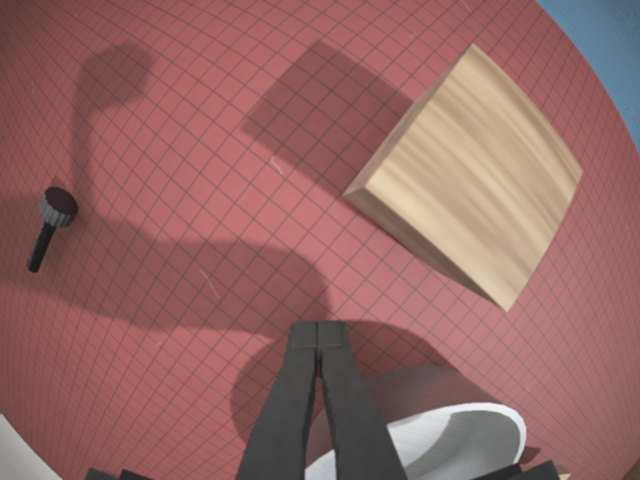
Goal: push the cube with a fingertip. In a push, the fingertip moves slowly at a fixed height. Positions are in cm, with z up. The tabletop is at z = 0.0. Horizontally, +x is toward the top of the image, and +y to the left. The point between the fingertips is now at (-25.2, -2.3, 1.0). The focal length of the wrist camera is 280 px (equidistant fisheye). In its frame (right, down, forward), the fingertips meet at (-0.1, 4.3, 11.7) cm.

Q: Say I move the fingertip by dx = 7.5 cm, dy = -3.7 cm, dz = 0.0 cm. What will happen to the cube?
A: It slides, and turns clockwise by about 25° (seen from above).

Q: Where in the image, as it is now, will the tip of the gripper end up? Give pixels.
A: (409, 164)

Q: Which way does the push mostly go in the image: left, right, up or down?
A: up

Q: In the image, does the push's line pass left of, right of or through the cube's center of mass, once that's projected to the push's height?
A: Left of it
